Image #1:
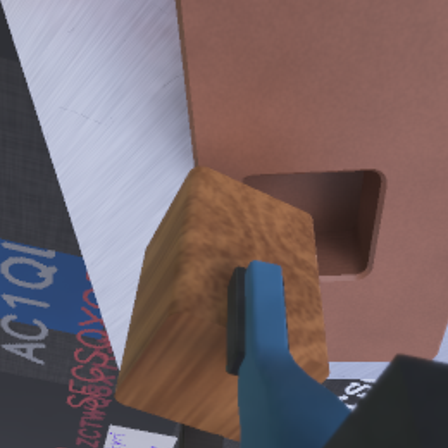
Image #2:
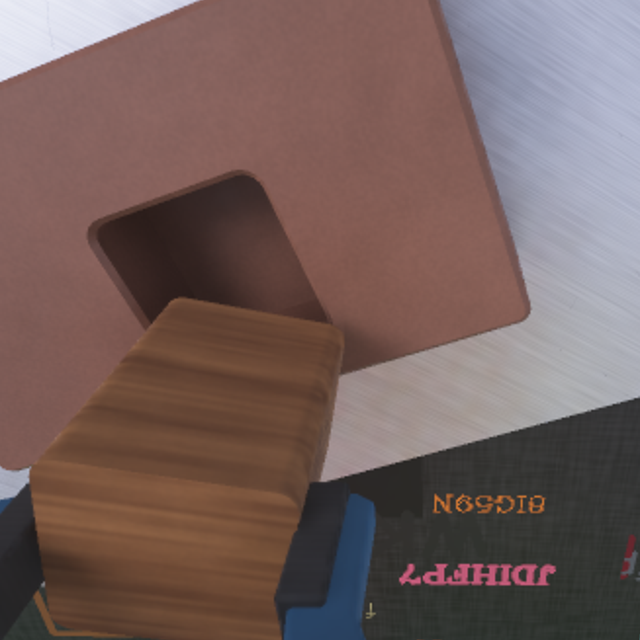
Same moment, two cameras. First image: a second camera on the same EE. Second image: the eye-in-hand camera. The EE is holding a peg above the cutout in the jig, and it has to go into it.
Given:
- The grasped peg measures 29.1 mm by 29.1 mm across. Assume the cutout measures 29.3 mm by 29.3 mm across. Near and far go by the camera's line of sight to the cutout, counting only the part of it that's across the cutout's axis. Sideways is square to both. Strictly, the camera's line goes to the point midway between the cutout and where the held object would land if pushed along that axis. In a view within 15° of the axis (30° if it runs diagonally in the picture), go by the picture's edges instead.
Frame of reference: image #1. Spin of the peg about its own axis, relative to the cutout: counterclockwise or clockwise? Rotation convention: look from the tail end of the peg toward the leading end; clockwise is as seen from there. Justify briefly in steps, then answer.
Across its leading end, its midline runs from x=165, y=212 to x=281, y=261
Matched to the cutout, that would run from x=161, y=239 to x=291, y=236
So it's rolled about 31° clockwise
Answer: Clockwise
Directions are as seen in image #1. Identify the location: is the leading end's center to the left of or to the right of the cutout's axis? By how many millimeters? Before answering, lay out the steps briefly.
Leading end at x=225, y=238, cutout at x=307, y=231
Gap along the axis ≈ 2.9 mm
Pushed straight in, it lands at x=225, y=229
Its miss has a component of 81.4 px left
Scale that way ≈ 4.48 px/mm
Offset = 81.4 / 4.48 = 18.2 mm
Answer: Left, 18.2 mm
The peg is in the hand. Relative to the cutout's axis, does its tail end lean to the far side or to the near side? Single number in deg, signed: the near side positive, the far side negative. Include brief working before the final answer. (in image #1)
Leading end at x=225, y=238
30 mm back along its center line: x=218, y=342
If it were straight, that would be at x=221, y=341
The difference has a component of 1.1 px to the far side
At about 3.51 px/mm, that's 1.1 / 3.51 = 0.3 mm
Its tail end leans asin(0.3 / 30) = 1° that way, so its leading end points to the near side
Answer: -1
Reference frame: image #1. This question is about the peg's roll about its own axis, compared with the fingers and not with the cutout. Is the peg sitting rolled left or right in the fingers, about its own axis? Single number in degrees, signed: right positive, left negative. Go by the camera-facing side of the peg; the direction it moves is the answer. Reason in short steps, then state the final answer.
Across its leading end, its midline runs from x=165, y=212 to x=281, y=261
Square in the fingers, that would run from x=161, y=223 to x=287, y=252
So it's rolled about 13° right
Answer: 13
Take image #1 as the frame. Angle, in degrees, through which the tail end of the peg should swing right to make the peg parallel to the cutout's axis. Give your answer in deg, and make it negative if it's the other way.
1
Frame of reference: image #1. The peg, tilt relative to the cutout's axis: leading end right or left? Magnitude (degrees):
Right, 1°
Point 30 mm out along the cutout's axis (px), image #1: x=320, y=333
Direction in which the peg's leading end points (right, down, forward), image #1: [0.09, -0.72, 0.69]
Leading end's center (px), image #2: x=253, y=383
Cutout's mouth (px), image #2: x=214, y=283
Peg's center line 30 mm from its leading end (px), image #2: x=195, y=508
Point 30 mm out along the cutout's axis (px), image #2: x=134, y=382
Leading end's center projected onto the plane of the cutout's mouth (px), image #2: x=257, y=374
